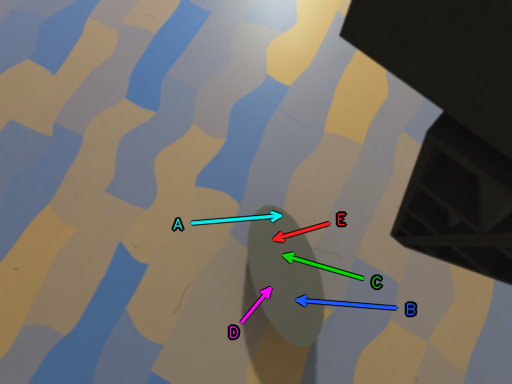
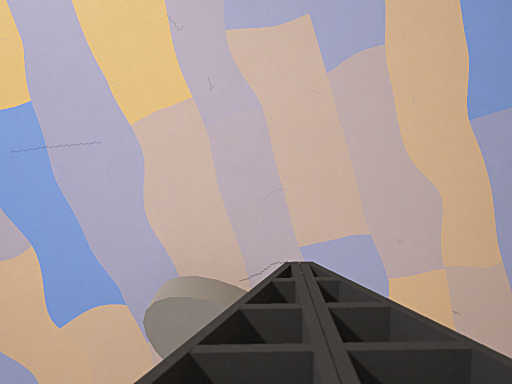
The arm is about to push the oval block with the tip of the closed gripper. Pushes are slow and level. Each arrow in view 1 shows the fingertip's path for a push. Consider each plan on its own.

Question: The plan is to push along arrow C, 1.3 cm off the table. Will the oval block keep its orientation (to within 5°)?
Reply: No

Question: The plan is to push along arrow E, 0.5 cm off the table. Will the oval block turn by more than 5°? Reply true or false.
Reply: true
